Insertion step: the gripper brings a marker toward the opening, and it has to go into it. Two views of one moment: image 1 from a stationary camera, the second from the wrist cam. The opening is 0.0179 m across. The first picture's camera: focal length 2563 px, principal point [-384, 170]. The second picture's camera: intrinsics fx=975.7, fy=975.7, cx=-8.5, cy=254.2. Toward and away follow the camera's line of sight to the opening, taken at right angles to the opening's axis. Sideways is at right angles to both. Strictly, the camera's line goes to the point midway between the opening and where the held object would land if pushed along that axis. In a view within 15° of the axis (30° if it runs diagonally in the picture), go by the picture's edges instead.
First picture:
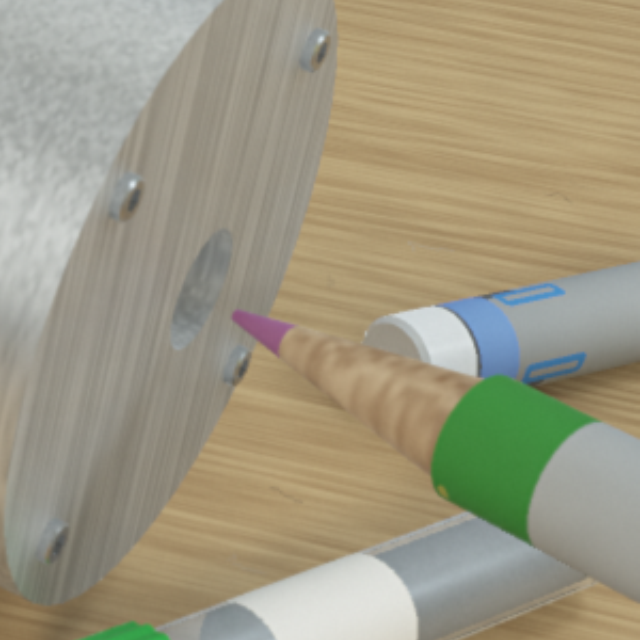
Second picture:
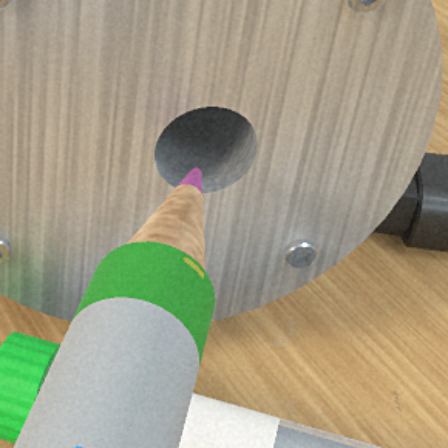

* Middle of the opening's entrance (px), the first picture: [201, 289]
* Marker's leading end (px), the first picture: [235, 315]
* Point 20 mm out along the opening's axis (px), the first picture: [338, 345]
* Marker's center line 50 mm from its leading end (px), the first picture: [551, 476]
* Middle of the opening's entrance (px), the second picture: [205, 151]
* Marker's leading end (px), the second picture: [196, 172]
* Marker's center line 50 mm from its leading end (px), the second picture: [136, 340]
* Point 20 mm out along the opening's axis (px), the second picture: [225, 219]
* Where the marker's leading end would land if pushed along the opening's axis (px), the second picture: [191, 152]
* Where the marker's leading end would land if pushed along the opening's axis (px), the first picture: [193, 297]
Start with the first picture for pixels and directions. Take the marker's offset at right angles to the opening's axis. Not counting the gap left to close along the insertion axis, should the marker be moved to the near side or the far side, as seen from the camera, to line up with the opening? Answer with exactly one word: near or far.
far
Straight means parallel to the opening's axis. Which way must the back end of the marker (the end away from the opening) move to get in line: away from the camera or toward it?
Away from the camera
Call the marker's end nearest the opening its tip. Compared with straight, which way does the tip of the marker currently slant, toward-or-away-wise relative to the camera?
Away from the camera
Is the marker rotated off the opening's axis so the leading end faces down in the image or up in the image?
Up
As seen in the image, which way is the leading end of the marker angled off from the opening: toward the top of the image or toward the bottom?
top
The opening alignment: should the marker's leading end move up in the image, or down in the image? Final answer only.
Up
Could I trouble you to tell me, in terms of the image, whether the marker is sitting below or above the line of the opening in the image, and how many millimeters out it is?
Below, 1 mm
